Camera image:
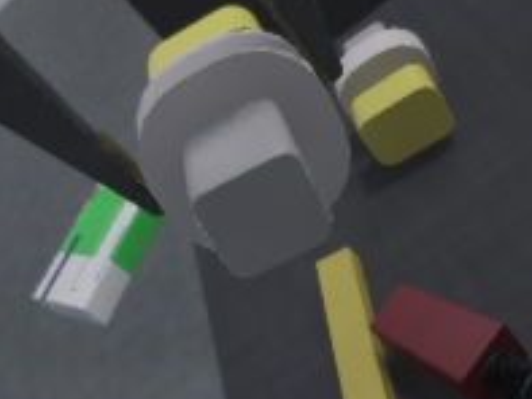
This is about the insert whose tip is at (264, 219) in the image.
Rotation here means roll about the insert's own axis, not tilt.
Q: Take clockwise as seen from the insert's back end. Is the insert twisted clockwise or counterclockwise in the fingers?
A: Counterclockwise

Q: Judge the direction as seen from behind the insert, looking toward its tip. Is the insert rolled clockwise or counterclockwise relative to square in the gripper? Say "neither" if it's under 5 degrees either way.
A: Counterclockwise

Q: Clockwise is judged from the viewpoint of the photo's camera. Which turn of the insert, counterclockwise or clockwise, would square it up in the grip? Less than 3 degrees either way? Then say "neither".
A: Counterclockwise

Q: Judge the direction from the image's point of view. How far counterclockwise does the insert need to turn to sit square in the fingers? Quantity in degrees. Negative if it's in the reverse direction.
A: 11
